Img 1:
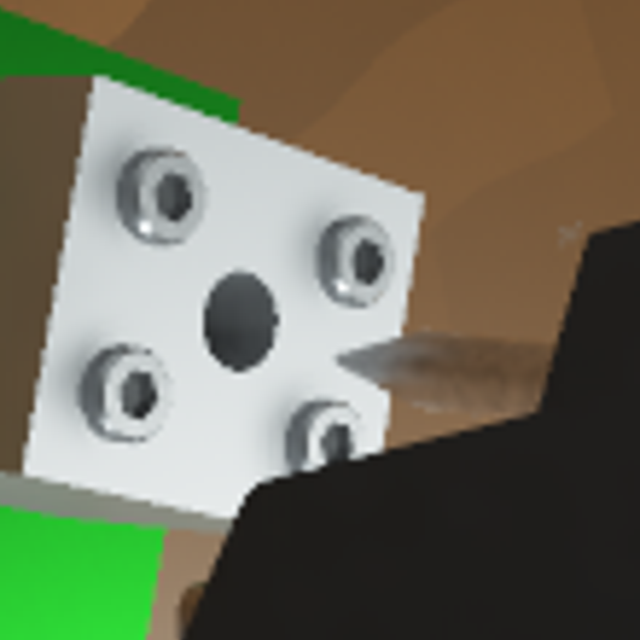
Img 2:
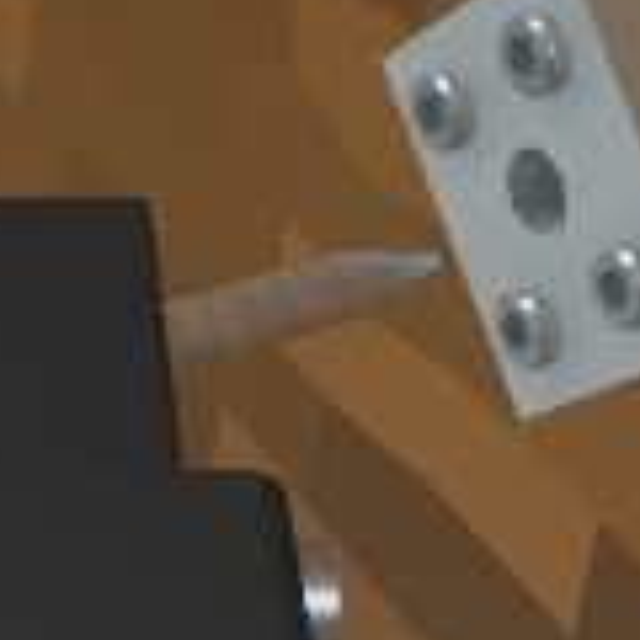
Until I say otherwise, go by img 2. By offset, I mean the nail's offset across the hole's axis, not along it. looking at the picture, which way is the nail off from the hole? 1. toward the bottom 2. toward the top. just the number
1
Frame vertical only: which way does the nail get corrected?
Toward the top
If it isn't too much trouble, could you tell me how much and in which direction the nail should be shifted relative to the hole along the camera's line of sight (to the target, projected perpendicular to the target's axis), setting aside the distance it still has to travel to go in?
3 mm away from the camera
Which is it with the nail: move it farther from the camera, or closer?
Move it farther from the camera, 3 mm.
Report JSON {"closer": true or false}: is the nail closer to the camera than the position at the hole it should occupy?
{"closer": true}
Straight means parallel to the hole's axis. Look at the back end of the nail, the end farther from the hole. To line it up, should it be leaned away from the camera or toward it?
Away
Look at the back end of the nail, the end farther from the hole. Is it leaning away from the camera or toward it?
Toward it
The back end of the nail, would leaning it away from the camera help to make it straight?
Yes
